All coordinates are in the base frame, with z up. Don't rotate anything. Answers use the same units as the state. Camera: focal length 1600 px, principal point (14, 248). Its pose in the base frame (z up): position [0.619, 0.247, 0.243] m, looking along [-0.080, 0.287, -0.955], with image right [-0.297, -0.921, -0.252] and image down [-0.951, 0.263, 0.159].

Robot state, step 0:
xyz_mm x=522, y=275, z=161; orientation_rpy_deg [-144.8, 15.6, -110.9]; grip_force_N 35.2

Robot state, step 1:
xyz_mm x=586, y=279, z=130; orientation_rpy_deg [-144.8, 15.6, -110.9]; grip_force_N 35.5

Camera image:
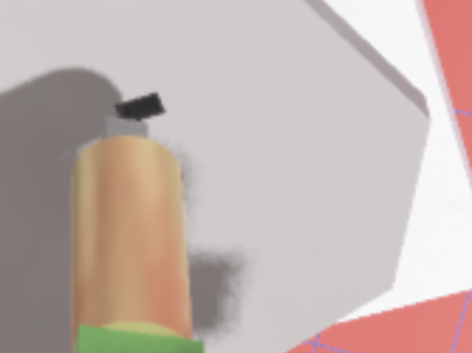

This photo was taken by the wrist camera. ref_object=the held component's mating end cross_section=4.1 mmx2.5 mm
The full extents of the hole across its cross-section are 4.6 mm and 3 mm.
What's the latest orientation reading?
[-144.8, 15.6, -110.9]

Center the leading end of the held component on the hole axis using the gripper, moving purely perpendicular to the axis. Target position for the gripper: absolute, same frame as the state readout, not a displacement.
x=583, y=278, z=128

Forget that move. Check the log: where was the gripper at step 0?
x=522, y=275, z=161
